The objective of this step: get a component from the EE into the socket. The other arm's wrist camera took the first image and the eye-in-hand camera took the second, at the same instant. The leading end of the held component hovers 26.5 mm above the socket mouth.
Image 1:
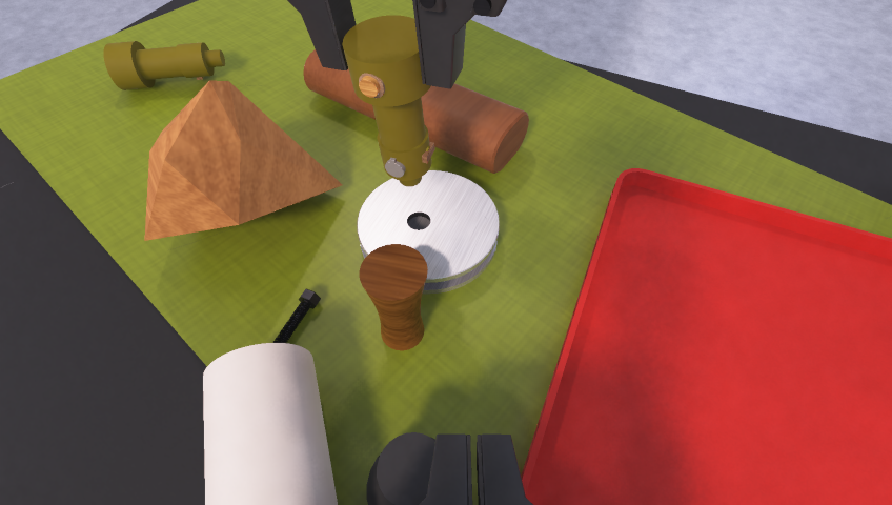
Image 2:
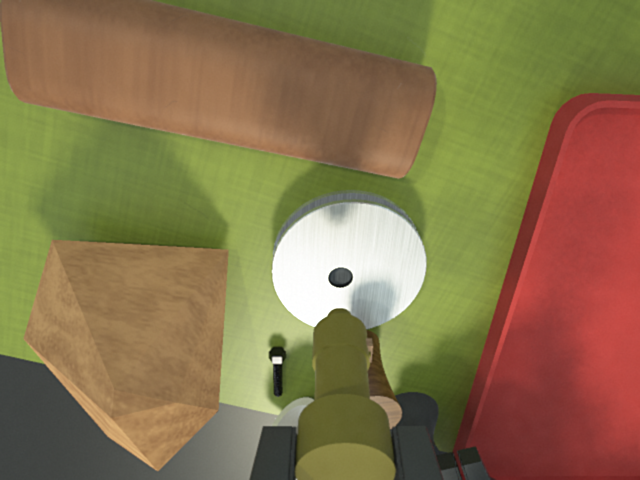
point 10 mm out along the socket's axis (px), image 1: (417, 206)
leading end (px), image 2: (339, 316)
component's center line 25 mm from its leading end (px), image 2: (341, 365)
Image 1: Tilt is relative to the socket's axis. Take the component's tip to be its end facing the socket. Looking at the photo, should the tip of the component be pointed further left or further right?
It should be pointed further left.
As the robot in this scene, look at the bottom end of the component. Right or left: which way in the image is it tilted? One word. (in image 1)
right
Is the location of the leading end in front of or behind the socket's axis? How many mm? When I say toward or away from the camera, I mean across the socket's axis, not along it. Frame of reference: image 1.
behind, 1 mm
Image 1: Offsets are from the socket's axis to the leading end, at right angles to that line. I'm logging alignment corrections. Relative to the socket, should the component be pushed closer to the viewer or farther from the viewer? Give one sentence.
It should be pushed closer to the viewer.
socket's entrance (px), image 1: (418, 220)
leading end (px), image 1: (410, 178)
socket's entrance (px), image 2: (340, 277)
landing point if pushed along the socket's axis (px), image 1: (413, 219)
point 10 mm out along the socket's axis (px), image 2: (342, 291)
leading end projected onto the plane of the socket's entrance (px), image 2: (334, 277)
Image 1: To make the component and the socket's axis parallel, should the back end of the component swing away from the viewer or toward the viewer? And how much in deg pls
away, 1°
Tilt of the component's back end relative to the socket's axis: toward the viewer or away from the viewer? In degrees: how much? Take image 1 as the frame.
toward, 1°
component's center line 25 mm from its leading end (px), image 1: (402, 133)
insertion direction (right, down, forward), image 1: [0.00, 0.60, 0.80]
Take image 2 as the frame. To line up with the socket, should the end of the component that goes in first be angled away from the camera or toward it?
away
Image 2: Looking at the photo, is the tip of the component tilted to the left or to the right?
To the right.
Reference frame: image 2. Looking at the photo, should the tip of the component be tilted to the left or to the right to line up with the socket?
To the left.
